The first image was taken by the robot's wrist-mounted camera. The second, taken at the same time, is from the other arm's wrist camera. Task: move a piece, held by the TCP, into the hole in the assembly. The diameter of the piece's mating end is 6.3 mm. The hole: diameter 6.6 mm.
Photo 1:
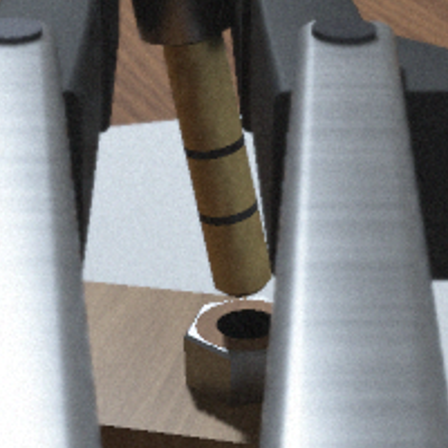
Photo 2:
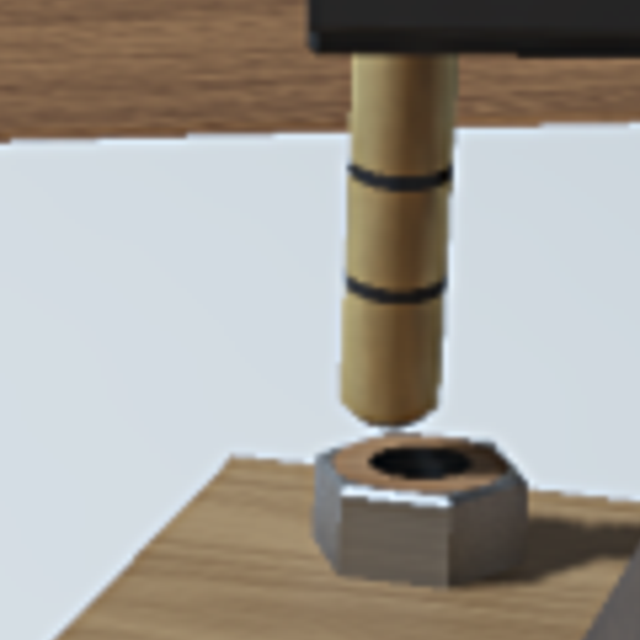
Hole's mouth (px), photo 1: (247, 324)
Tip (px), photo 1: (244, 286)
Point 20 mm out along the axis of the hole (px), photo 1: (241, 148)
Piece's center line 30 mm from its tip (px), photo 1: (188, 25)
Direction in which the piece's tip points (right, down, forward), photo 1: [0.20, 0.94, 0.28]
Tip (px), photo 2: (388, 412)
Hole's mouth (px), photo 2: (420, 463)
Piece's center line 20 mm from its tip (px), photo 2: (403, 116)
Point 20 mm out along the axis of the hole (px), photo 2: (428, 153)
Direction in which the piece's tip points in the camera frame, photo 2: [-0.04, 0.91, 0.42]
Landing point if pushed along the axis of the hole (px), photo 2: (387, 463)
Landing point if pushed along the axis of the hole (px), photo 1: (245, 315)
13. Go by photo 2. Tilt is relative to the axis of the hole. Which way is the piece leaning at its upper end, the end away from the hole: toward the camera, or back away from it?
Toward the camera
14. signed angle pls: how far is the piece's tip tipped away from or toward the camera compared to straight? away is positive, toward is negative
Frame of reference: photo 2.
+9°
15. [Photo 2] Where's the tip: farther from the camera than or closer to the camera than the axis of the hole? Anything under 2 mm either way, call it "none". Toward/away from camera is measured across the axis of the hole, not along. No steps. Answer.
none
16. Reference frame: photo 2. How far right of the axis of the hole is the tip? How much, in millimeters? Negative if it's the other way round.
-2.1
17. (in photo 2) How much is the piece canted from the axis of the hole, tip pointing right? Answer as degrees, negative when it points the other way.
-1
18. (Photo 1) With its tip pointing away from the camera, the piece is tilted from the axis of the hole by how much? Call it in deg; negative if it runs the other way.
1
